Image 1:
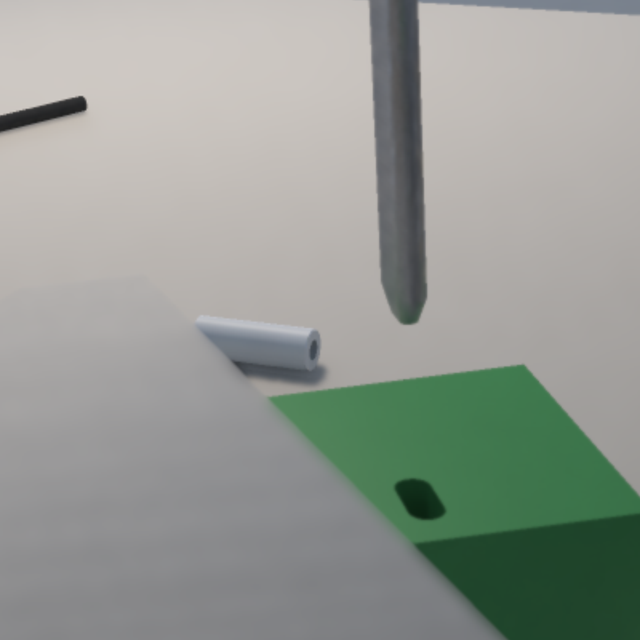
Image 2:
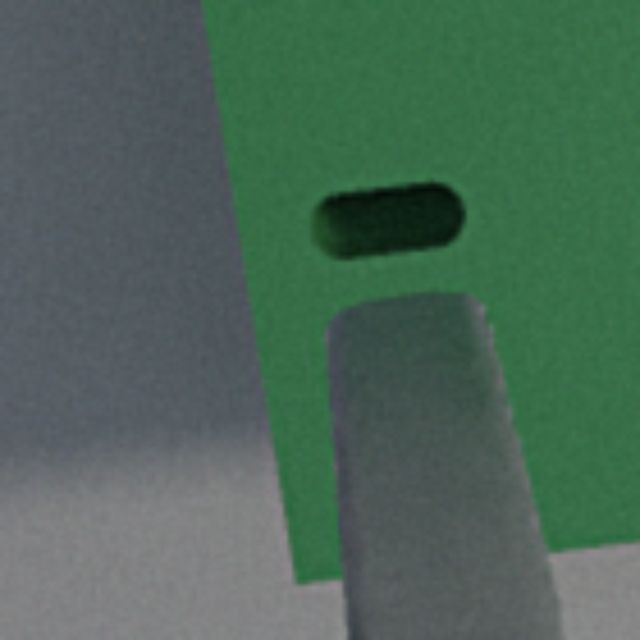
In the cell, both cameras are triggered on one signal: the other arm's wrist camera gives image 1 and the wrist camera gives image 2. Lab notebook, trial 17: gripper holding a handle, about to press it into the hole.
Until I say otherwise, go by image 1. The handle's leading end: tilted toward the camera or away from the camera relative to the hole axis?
Toward
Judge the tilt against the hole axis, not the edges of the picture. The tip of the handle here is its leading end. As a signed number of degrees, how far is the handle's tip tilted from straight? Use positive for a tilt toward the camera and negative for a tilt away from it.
+2°
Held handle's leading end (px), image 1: (404, 316)
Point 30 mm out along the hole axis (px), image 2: (391, 342)
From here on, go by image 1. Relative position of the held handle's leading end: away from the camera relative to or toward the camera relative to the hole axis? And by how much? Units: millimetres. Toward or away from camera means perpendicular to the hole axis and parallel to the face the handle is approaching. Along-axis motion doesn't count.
Away, 0.6 mm
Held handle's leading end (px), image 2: (403, 313)
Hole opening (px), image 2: (387, 221)
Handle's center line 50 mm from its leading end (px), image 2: (446, 578)
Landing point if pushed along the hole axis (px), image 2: (398, 197)
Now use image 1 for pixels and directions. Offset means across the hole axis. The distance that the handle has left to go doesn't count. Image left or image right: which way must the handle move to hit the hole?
Image right
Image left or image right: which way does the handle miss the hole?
Image left
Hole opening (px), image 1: (419, 498)
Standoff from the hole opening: 29.3 mm
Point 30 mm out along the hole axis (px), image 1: (419, 312)
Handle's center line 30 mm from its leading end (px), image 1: (396, 106)
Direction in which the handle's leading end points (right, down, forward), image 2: [-0.06, -0.42, 0.90]
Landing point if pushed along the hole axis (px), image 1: (405, 496)
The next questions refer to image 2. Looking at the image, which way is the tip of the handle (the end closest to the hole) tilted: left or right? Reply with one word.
left
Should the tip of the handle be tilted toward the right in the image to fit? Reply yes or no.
yes
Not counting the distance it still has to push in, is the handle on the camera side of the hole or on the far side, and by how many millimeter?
On the camera side, 1.9 mm.
